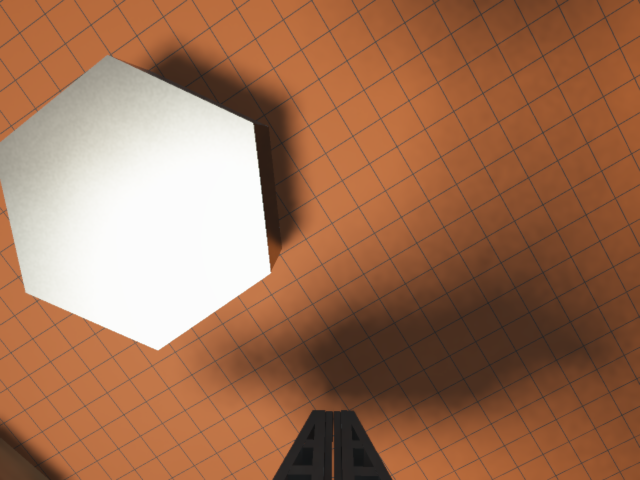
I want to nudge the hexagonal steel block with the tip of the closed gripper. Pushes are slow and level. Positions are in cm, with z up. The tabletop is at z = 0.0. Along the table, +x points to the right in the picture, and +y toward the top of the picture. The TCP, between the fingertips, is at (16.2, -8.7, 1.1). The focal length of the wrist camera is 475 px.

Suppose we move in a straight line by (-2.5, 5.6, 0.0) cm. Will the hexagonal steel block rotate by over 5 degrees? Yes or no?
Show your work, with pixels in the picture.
The push goes from (333, 418) to (239, 220).
In the picture, it goes mostly up.
The center of mass is at (154, 204).
The push's line passes right of the center of mass.
Pushing up, right of the center of mass, turns it counterclockwise.
Answer: Yes

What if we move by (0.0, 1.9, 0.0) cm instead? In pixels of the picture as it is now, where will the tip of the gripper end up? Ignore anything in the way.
(333, 355)

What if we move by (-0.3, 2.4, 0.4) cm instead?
(321, 345)

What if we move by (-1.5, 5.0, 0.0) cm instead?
(277, 243)
